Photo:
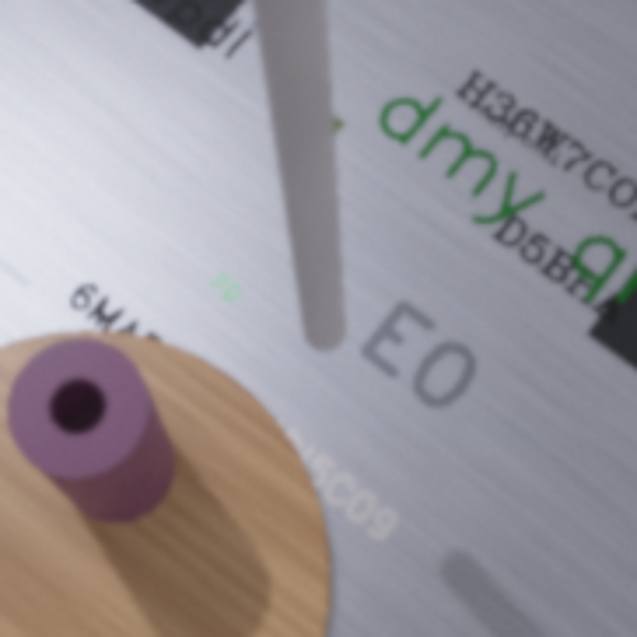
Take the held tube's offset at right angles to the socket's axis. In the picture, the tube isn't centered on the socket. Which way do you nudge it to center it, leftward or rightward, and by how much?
Leftward, 39.5 mm
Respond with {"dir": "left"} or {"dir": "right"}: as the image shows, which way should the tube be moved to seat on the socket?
{"dir": "left"}
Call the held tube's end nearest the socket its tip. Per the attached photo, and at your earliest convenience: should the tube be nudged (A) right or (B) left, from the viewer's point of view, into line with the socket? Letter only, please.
B
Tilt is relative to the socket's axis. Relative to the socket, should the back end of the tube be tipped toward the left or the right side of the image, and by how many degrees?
Toward the right side, 3.2 degrees
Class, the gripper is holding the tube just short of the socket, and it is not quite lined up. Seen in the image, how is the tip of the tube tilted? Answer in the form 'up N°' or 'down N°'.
down 2.6°
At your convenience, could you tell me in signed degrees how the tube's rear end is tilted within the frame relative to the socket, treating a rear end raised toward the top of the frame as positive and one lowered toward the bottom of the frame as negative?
+2.6°
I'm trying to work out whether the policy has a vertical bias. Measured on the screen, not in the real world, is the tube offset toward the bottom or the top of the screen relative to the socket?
Top
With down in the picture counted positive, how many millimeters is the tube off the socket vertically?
-9.6 mm
